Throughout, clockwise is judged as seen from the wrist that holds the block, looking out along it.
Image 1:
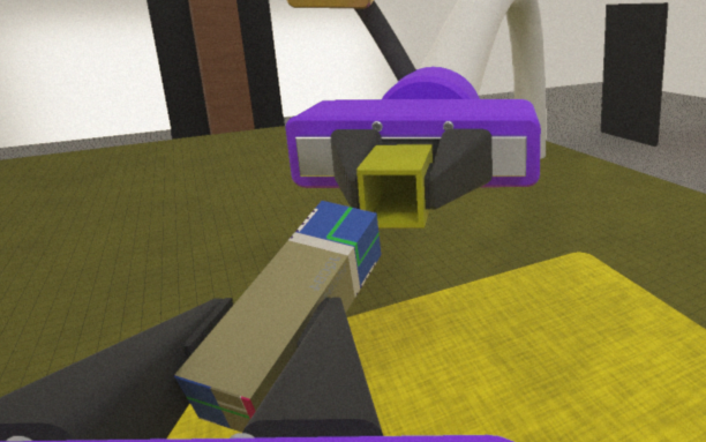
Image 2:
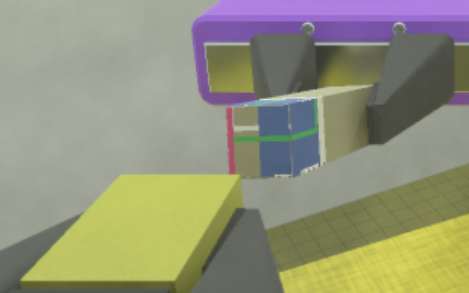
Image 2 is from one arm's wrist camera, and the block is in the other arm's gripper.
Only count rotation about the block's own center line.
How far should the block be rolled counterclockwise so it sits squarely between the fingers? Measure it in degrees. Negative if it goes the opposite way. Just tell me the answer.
4
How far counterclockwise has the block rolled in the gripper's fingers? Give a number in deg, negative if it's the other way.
-4
